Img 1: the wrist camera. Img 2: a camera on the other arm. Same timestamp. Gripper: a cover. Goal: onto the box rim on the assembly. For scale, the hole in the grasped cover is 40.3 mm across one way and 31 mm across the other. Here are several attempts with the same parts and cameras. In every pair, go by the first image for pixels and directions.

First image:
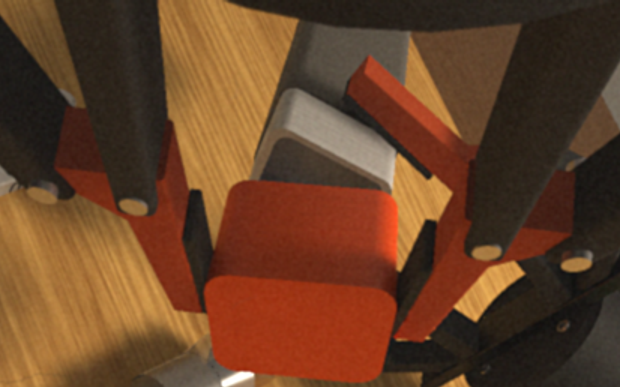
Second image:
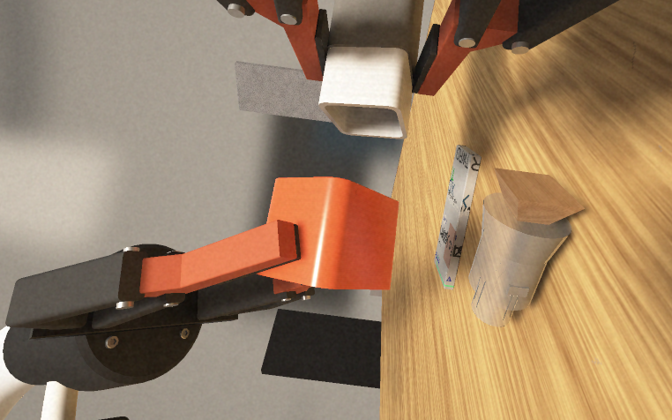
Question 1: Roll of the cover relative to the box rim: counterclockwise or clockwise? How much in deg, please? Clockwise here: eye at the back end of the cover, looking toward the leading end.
counterclockwise, 22 degrees
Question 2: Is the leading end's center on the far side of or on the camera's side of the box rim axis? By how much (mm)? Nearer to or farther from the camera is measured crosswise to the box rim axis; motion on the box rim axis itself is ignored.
camera's side, 6.6 mm
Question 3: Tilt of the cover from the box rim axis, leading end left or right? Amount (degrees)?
left, 3 degrees
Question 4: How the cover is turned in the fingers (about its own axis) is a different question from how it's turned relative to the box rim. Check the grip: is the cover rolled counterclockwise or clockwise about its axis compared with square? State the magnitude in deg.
counterclockwise, 3 degrees
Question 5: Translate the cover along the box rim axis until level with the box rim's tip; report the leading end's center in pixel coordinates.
(323, 178)
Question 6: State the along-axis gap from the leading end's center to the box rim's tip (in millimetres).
28.0 mm

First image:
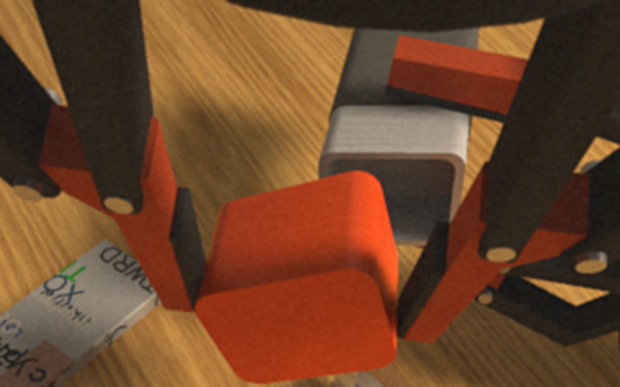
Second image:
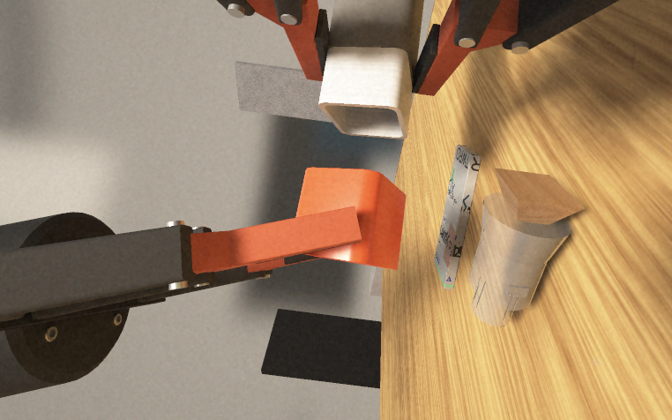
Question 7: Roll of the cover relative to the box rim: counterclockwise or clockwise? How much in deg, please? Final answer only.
counterclockwise, 12 degrees
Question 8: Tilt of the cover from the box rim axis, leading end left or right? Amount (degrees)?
left, 5 degrees
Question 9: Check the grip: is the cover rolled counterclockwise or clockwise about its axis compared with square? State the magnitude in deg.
counterclockwise, 23 degrees
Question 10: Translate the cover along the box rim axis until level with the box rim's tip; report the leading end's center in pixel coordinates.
(323, 188)
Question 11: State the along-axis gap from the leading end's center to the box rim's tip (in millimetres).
21.6 mm

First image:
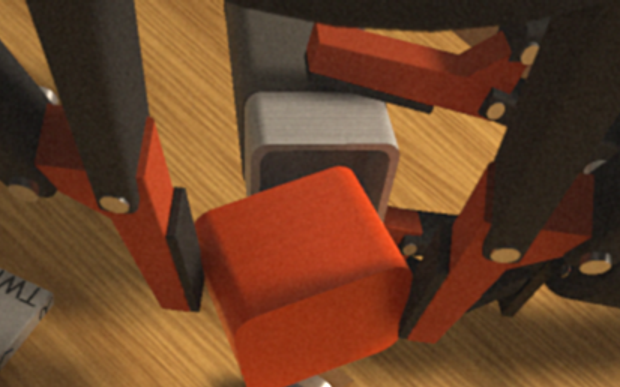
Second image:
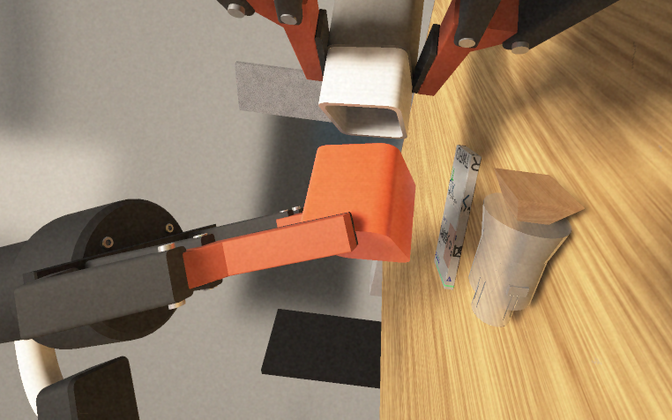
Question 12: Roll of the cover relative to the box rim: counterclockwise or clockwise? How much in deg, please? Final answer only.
counterclockwise, 9 degrees
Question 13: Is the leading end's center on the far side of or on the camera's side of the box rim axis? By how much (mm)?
camera's side, 2.3 mm
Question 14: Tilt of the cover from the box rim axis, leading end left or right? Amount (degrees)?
left, 14 degrees
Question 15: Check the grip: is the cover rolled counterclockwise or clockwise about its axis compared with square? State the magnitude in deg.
counterclockwise, 8 degrees
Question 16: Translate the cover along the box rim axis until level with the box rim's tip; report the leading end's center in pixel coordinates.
(271, 197)
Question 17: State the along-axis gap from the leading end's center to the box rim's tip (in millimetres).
15.9 mm
